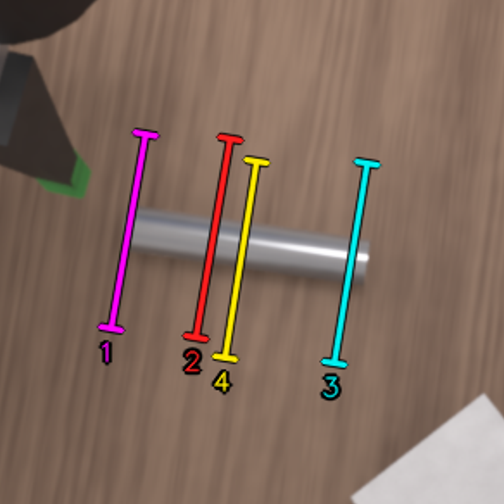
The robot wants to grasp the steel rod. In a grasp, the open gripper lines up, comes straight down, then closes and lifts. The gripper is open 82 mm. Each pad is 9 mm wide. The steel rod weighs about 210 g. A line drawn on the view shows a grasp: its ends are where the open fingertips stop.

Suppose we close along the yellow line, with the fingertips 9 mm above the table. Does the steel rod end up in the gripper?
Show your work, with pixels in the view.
Open fingertips: [225, 357] and [256, 161]
Way in: clear.
The fingers overlap it by 10 mm from their tips.
Width at the pads: 18 mm
Once gripped, the pads press on it head-on.
Weight: about 210 g
Center of mass: [248, 245], 2 mm horizontally from the middle of where it's gripped
The pads can hold that.
Answer: Yes.
